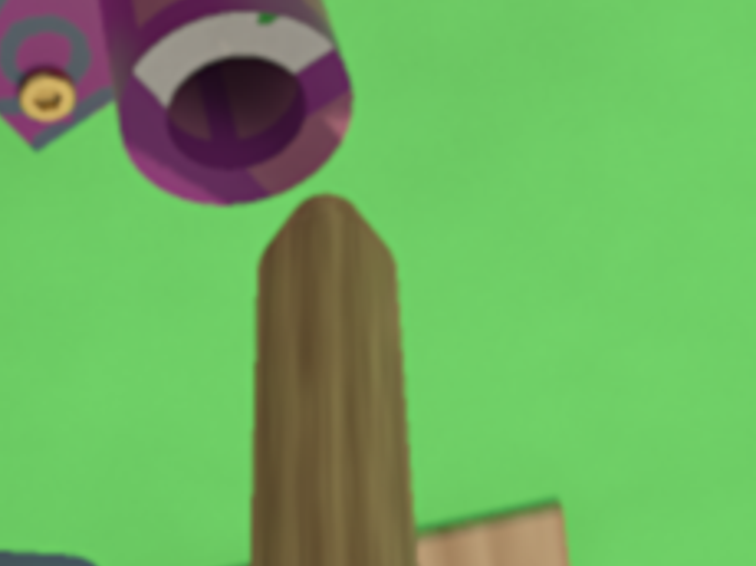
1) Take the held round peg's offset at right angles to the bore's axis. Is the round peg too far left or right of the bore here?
right

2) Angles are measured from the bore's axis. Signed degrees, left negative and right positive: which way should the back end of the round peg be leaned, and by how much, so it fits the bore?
+10°

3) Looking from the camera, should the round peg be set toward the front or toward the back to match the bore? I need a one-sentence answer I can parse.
It should be set toward the front.
